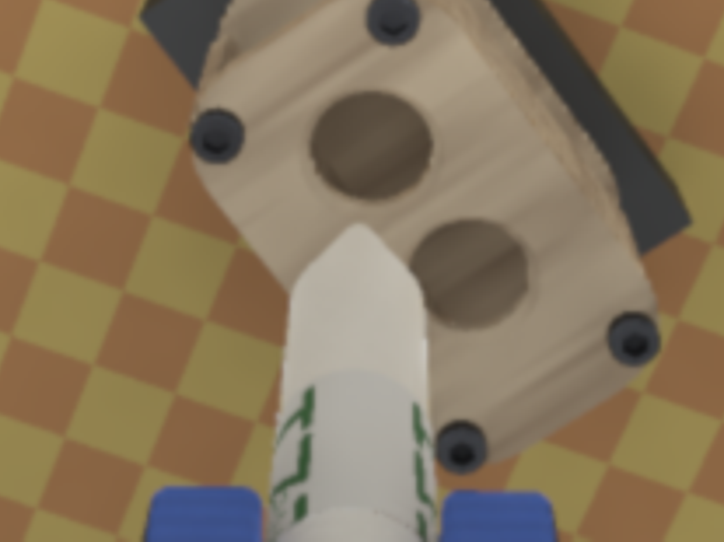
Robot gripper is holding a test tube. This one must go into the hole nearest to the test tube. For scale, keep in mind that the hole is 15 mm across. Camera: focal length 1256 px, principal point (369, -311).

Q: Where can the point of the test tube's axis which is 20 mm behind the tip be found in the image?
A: (355, 373)
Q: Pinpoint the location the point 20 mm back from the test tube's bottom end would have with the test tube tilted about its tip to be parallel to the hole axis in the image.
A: (356, 372)
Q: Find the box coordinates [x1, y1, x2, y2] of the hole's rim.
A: [308, 95, 433, 212]
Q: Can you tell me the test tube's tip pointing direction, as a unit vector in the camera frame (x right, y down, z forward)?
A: [0.00, -0.16, 0.99]
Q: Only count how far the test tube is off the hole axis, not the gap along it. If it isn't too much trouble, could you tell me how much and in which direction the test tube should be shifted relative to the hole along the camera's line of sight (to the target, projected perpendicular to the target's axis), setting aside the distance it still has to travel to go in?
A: 2.4 mm away from the camera
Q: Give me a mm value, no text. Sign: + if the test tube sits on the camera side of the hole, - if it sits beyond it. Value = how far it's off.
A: 2.4
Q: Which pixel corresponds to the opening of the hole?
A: (371, 154)
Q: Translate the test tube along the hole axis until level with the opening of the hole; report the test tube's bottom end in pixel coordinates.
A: (360, 135)
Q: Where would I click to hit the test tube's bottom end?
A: (358, 238)
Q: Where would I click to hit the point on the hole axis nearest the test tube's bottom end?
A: (371, 259)
